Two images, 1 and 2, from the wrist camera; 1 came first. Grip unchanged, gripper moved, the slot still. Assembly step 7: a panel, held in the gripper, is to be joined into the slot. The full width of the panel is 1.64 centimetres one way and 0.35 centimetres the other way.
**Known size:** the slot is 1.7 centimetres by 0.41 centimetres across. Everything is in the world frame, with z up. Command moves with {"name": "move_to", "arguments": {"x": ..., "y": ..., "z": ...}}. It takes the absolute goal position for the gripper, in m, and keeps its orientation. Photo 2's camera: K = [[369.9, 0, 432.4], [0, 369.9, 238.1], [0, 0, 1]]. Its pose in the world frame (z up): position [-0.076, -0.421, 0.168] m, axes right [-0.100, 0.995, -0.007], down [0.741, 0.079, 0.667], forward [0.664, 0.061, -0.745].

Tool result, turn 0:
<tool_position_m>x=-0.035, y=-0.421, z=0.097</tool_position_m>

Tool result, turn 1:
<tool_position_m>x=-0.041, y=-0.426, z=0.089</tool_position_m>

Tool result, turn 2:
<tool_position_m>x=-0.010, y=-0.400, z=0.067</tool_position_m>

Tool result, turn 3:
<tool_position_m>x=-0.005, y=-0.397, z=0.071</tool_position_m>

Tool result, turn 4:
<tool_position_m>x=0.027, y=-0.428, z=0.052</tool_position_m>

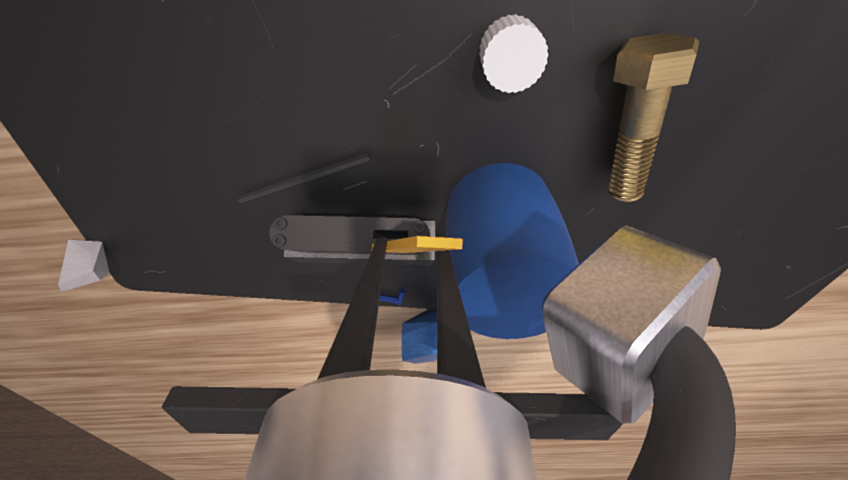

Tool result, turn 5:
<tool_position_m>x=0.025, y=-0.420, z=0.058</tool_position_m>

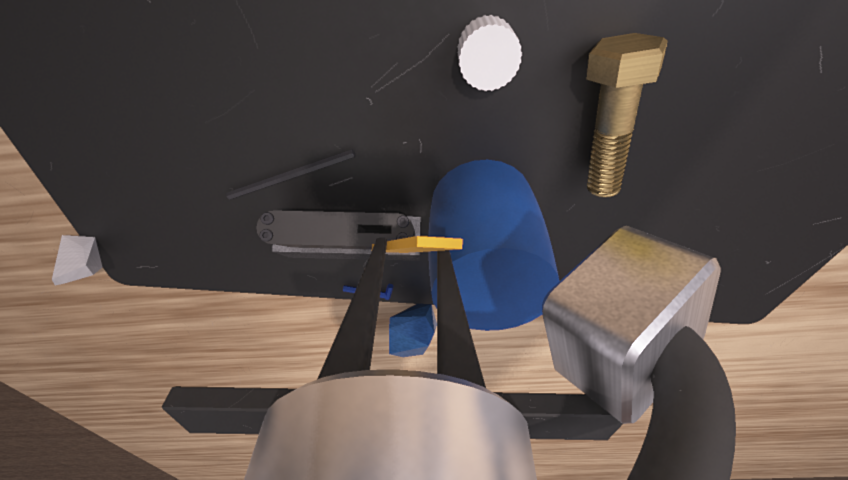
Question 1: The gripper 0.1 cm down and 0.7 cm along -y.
{"name": "move_to", "arguments": {"x": 0.025, "y": -0.427, "z": 0.057}}
